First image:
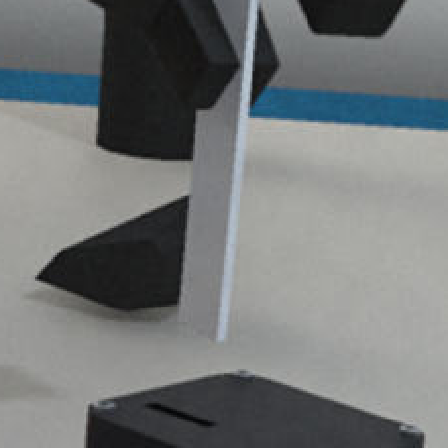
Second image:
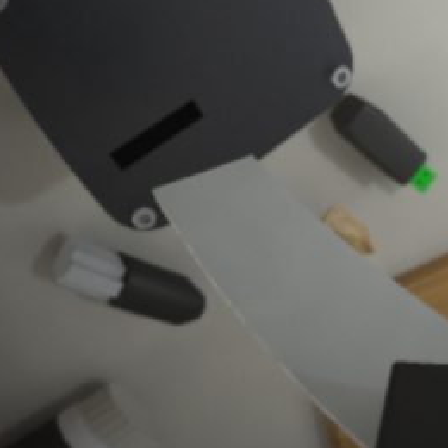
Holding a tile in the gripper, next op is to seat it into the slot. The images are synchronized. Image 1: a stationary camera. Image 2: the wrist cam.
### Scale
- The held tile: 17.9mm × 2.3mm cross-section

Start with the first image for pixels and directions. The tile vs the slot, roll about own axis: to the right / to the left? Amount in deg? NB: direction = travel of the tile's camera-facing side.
18° left
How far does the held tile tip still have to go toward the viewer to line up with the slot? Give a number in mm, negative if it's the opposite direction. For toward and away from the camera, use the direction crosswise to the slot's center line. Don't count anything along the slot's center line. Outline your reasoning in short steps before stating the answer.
The first image: tip at x=201, y=331, slot at x=180, y=414
The second image: tip at x=204, y=177, slot at x=156, y=135
Let g be the gap along the axis, d the offset away from the first image's camera, and s the offset to the right in the first image
s ≈ 3.0 mm
In the first image it looks 19.4 mm out along the axis: 0.96 g + 0.29 d = 19.4
In the second image it looks 9.2 mm out along the axis: 0.53 g - 0.63 d - 0.57 s = 9.2
Solving: g = 20.3 mm, d = -0.3 mm
Final answer: -0.3
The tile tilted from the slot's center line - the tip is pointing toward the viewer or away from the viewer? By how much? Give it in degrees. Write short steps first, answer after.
If it were straight, the tile would be seen about 75° from end-on
It's seen about 75° from end-on
Its back end leans 75 - 75 = 0°
Final answer: 0°
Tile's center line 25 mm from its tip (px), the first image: x=211, y=224
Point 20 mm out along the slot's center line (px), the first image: x=188, y=331
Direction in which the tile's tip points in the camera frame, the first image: [-0.10, 0.96, 0.28]
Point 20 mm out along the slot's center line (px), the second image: x=196, y=191
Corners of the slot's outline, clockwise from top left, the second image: x=108, y=153, x=193, y=98, x=204, y=116, x=121, y=171
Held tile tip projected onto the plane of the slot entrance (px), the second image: x=162, y=121
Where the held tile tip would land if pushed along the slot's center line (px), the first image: x=193, y=416
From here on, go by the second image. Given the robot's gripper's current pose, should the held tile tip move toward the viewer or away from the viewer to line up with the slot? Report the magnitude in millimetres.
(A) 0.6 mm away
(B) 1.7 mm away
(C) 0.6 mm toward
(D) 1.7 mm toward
B
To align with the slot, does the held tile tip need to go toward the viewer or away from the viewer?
Away
